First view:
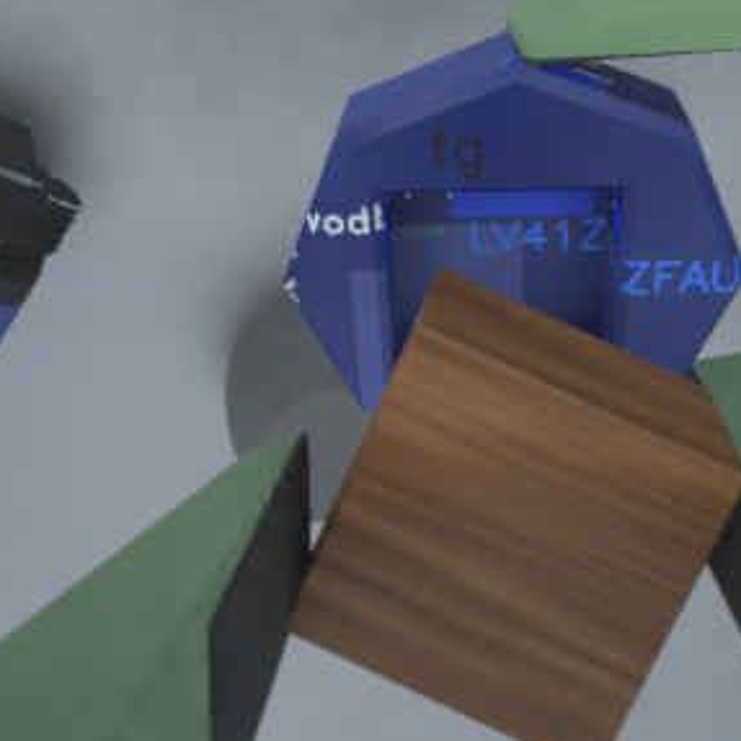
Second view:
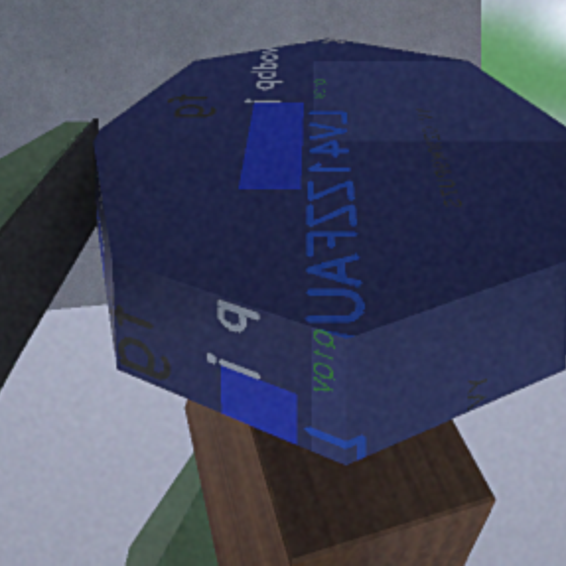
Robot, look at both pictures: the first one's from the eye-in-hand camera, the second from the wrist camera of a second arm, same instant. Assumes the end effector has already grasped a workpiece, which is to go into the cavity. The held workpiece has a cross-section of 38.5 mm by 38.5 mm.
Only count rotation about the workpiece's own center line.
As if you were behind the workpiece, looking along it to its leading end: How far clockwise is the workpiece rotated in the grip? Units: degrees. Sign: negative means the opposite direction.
25

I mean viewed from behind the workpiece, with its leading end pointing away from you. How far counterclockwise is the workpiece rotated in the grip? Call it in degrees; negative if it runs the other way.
-25

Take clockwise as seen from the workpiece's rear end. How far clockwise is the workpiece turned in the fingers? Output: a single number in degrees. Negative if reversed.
25
